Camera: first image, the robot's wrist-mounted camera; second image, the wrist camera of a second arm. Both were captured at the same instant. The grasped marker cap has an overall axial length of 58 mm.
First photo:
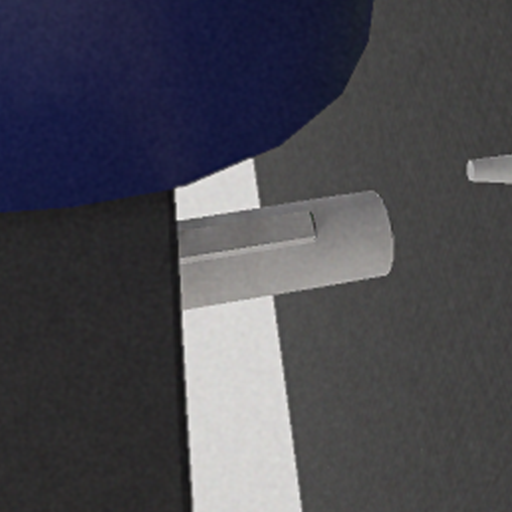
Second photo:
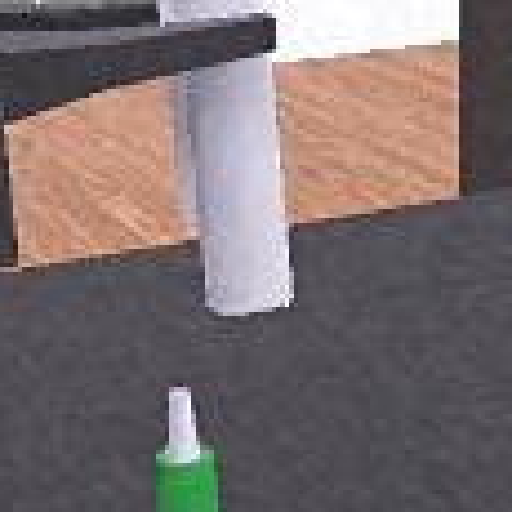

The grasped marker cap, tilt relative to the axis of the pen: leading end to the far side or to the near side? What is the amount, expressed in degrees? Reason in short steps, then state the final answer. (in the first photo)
If it were straight, the grasped marker cap would be seen about 77° from end-on
It's seen about 72° from end-on
Its back end leans 77 - 72 = 5° to the near side, so its leading end points to the far side
So: Far side, 5 deg

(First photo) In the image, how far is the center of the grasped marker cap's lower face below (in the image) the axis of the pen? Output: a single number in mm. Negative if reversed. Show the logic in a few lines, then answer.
Leading end at (379, 232), pen at (470, 170)
Gap along the axis ≈ 11.9 mm
Pushed straight on, it lands at (454, 228)
Its miss has a component of 57.3 px toward the bottom of the picture
Scale that way ≈ 6.78 px/mm
Offset = 57.3 / 6.78 = 8.5 mm
So: 8.5

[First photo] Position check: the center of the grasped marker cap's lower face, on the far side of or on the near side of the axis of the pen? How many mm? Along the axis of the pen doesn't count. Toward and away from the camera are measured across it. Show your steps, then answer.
The first photo: leading end at (379, 232), pen at (470, 170)
The second photo: leading end at (250, 304), pen at (179, 392)
Let g be the gap along the axis, d the offset away from the first photo's camera, and s the offset downward in the first photo
s ≈ 8.4 mm
In the first photo it looks 14.1 mm out along the axis: 0.94 g + 0.33 d - 0.01 s = 14.1
In the second photo it looks 11.6 mm across the axis (right is positive): 0.91 d + 0.41 s = 11.6
Solving: g = 11.9 mm, d = 9.0 mm
So: Far side, 9.0 mm

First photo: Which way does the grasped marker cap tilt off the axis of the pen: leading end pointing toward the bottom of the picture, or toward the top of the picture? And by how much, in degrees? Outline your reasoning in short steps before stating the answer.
Leading end at (379, 232)
20 mm back along its center line: (250, 254)
If it were straight, that would be at (247, 240)
The difference has a component of 13.0 px toward the bottom of the picture
At about 6.82 px/mm, that's 13.0 / 6.82 = 1.9 mm
Its back end leans asin(1.9 / 20) = 5° that way, so its leading end points toward the top of the picture
So: Up, 5 deg
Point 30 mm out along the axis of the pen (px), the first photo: (262, 180)
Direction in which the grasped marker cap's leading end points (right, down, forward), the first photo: [0.98, -0.16, 0.11]
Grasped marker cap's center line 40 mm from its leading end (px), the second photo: (222, 29)
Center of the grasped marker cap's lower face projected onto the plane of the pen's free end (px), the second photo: (254, 378)

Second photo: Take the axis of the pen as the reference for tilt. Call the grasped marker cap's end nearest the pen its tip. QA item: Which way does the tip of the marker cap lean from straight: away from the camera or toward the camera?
The tip leans 7° toward the camera.

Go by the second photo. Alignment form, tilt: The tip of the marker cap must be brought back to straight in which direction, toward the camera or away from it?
The tip must be brought back 7° away from the camera.
